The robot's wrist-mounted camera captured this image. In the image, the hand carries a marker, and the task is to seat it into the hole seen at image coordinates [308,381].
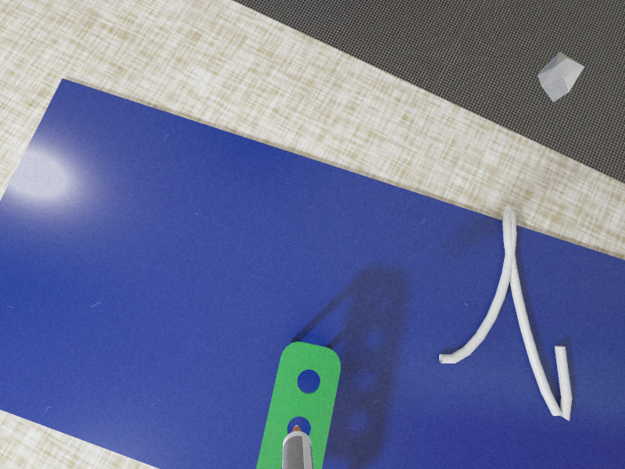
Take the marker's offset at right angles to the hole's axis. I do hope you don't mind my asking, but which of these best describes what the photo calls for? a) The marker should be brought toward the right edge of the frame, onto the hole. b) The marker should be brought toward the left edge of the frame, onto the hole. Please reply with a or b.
a
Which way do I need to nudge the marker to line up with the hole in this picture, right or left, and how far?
Right, 6 mm
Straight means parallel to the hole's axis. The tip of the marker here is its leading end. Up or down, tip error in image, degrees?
Up 10°
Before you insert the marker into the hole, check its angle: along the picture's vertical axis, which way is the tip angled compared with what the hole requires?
Up
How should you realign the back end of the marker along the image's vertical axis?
Tilt it up
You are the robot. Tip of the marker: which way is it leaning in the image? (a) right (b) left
b
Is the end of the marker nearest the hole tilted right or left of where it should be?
left
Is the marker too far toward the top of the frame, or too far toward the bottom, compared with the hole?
Too far toward the bottom
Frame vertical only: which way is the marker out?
Toward the bottom
